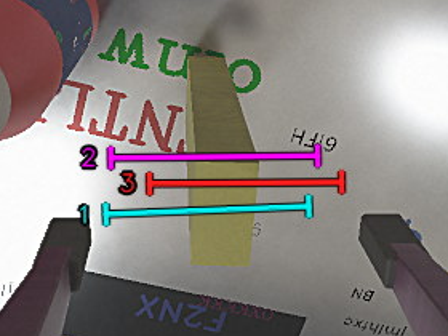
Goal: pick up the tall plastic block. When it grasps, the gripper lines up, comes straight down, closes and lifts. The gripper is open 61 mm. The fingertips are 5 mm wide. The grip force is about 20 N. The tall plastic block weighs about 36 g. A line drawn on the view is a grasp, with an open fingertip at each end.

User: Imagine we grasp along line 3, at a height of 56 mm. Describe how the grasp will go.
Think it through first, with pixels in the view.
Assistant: Open fingertips: (149, 183) and (341, 182)
Way in: clear.
The fingers overlap it by 30 mm from their tips.
Width at the pads: 17 mm
Once gripped, the pads press on it head-on.
Weight: about 36 g
Center of mass: (211, 136), 10 mm horizontally from the middle of where it's gripped
The pads can hold that.
Answer: It's held firmly, and lifts cleanly.
